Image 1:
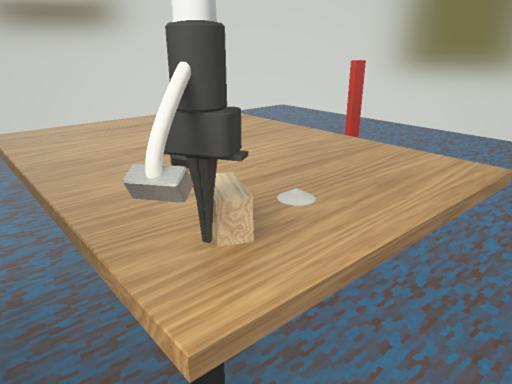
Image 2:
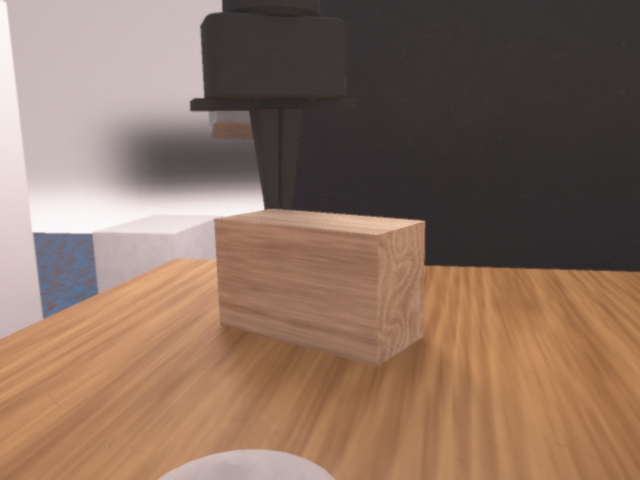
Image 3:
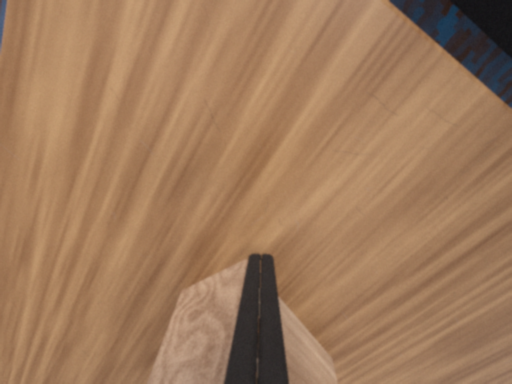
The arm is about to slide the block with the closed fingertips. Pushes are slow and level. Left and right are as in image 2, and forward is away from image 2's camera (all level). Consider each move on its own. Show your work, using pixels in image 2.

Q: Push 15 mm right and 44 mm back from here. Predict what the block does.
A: Center of mass: (316, 276)
Path: (280, 280) to (302, 300)
Looking along the push, its line passes 2 mm right of the center of mass.
The fingertip meets that side 55° from head-on, so it slides along it, and the force ends up right of the center of mass.
That turns it counterclockwise.
Answer: It slides, and turns counterclockwise by about 25° (seen from above).

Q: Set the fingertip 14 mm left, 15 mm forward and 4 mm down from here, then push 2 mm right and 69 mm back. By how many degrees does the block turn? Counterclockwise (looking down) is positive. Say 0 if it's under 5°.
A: Center of mass: (316, 276)
Path: (260, 281) to (250, 314)
Looking along the push, its line passes 35 mm right of the center of mass.
Pushing on the right turns it counterclockwise.
Answer: 21

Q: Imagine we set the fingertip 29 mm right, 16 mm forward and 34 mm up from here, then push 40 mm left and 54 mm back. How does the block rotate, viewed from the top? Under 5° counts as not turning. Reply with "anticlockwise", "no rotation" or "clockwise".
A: Center of mass: (316, 276)
Path: (326, 221) to (253, 238)
Looking along the push, its line passes 40 mm right of the center of mass.
Pushing on the right turns it counterclockwise.
Answer: anticlockwise

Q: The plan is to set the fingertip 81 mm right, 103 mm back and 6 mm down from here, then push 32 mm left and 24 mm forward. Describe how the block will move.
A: Center of mass: (316, 276)
Path: (448, 349) to (371, 332)
The line of the push goes through the center of mass.
That leaves almost no lever to turn it.
Answer: It slides along with almost no turn.

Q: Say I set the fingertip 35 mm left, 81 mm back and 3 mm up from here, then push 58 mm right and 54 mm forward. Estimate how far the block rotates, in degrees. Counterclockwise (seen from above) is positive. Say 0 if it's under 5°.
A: Center of mass: (316, 276)
Path: (195, 319) to (317, 287)
Looking along the push, its line passes 24 mm left of the center of mass.
Pushing on the left turns it clockwise.
Answer: -52
